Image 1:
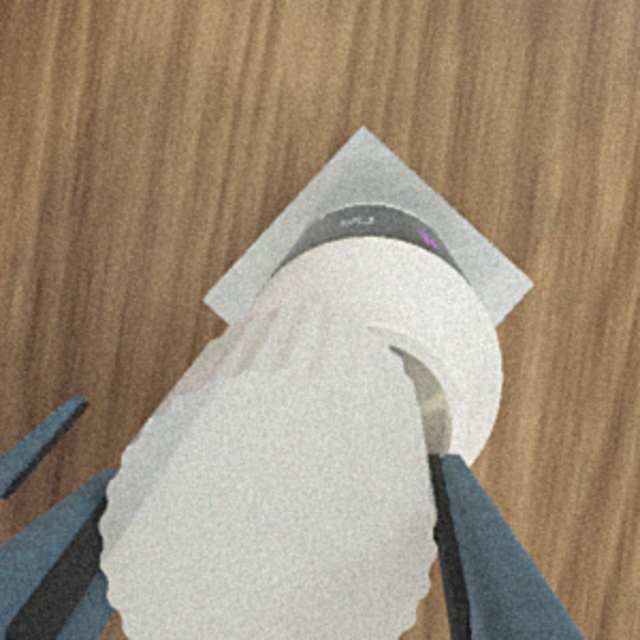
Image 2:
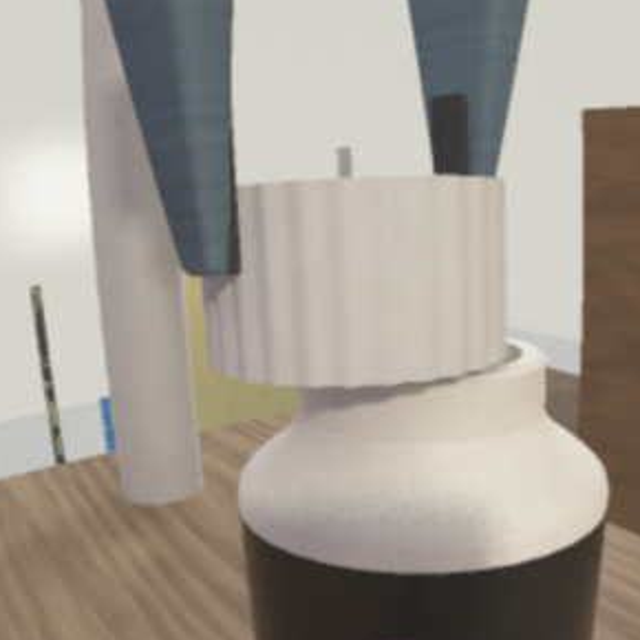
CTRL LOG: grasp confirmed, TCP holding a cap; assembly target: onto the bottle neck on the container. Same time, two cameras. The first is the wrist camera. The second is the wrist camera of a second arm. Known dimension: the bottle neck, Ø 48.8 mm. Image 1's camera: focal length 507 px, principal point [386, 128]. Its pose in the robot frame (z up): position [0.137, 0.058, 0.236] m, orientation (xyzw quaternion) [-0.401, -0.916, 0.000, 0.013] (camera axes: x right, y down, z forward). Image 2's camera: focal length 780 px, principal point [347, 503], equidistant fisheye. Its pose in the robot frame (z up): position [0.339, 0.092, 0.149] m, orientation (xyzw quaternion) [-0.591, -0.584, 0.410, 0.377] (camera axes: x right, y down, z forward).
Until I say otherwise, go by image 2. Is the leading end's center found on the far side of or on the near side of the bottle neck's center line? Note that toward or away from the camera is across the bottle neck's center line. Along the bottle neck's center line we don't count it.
Near side

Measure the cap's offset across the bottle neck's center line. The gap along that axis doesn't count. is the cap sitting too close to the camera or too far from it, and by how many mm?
too close to the camera, 9.0 mm

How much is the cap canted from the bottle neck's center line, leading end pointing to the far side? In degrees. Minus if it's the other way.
0

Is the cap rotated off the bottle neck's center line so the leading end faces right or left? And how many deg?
0°

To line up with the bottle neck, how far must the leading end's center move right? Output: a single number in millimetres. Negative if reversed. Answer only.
12.1

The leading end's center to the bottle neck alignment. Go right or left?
Right

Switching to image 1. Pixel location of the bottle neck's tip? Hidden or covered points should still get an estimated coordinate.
[365, 429]

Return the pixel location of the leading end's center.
[298, 426]

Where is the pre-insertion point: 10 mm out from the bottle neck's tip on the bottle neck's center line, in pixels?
[364, 457]

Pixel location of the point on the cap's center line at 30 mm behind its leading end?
[271, 531]

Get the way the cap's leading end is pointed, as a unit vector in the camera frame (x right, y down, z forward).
[-0.02, 0.01, 1.00]

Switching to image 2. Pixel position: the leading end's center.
[357, 351]

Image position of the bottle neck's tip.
[421, 351]

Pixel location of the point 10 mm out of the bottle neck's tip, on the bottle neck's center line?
[419, 300]

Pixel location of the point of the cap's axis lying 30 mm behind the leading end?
[350, 188]

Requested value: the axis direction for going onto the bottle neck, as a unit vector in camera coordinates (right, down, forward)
[0.04, 0.92, 0.38]

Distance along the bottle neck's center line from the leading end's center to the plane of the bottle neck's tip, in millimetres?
2.0 mm

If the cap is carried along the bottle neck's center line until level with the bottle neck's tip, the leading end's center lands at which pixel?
[357, 362]

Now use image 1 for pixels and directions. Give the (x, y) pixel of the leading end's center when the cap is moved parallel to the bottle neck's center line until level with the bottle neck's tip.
[299, 421]
